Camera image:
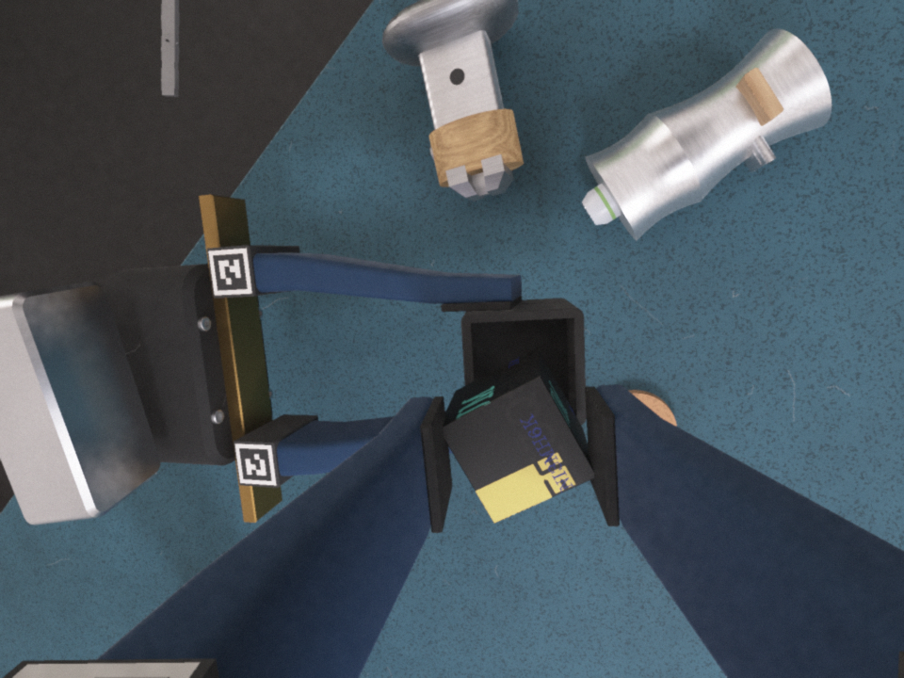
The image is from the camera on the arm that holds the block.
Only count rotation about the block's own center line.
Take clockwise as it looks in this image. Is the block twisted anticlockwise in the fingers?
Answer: yes
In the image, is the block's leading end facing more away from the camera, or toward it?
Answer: away
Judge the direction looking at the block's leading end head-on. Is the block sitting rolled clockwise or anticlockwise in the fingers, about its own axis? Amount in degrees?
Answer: 25 deg clockwise
